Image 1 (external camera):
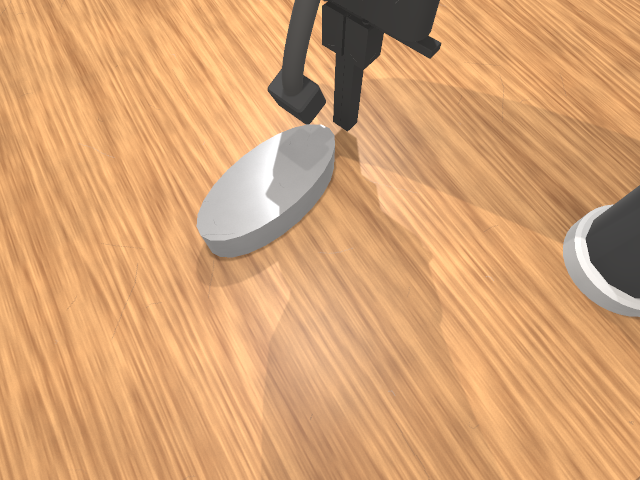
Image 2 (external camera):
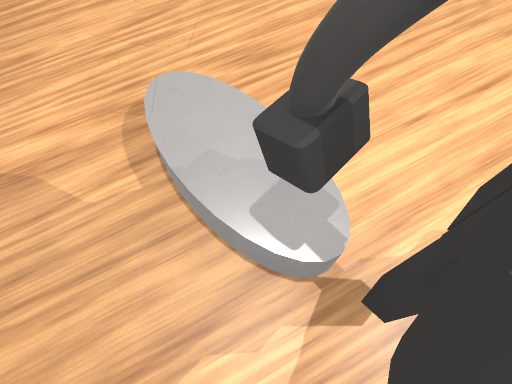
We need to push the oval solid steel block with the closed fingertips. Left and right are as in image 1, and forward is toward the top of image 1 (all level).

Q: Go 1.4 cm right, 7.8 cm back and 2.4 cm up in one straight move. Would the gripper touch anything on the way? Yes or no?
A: No
